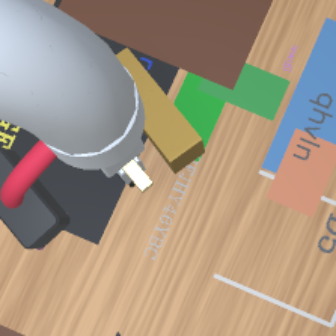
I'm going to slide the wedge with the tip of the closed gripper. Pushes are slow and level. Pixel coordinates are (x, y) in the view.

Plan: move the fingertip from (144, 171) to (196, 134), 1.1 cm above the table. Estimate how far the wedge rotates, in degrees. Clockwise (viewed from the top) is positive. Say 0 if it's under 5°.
-35
